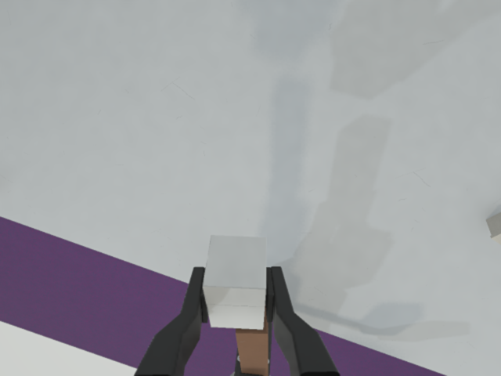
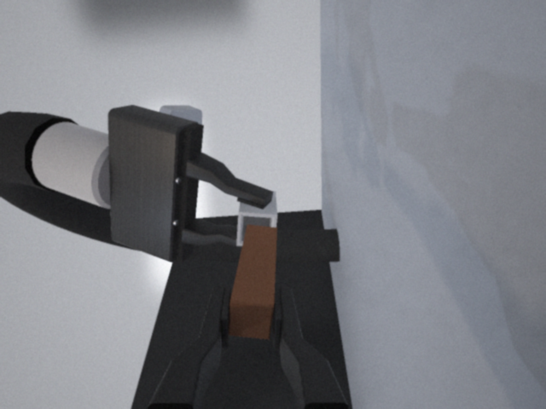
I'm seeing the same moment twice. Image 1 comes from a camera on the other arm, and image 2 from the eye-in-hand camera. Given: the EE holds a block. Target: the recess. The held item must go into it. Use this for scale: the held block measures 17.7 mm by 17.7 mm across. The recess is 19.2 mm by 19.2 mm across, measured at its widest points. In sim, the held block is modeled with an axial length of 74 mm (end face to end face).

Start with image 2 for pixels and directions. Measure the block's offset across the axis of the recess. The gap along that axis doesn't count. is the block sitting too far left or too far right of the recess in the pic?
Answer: too far right
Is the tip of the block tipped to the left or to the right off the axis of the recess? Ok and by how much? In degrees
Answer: right, 3°
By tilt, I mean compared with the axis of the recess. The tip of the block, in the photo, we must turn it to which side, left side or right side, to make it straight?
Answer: left
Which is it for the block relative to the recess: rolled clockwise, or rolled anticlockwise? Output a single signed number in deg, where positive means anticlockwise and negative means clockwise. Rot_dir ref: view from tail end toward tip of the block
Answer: 0
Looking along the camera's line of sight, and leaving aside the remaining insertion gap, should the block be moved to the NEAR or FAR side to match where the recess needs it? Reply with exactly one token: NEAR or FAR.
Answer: FAR
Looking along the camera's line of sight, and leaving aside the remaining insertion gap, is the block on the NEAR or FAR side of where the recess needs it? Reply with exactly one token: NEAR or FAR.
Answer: NEAR
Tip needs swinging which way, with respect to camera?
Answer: Toward the camera.
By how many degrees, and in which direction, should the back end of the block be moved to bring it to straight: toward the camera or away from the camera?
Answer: 3°, away from the camera
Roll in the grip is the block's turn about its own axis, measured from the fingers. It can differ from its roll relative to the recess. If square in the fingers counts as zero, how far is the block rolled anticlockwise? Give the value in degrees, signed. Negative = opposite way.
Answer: -3
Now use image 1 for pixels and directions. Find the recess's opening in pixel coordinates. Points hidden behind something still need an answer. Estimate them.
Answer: x=238, y=303
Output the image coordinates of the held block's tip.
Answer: x=252, y=317
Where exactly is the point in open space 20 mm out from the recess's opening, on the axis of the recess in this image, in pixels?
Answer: x=239, y=319
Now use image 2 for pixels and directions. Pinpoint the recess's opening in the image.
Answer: x=256, y=230
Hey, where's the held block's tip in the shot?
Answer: x=260, y=238
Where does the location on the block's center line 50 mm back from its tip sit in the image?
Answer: x=254, y=287
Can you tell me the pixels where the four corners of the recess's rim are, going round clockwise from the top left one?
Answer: x=243, y=216, x=272, y=218, x=269, y=244, x=241, y=242
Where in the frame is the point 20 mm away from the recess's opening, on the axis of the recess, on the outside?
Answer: x=255, y=246
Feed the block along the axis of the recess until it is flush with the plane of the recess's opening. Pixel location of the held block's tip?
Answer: x=261, y=221
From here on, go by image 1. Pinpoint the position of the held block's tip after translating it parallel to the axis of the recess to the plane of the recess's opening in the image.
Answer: x=252, y=299
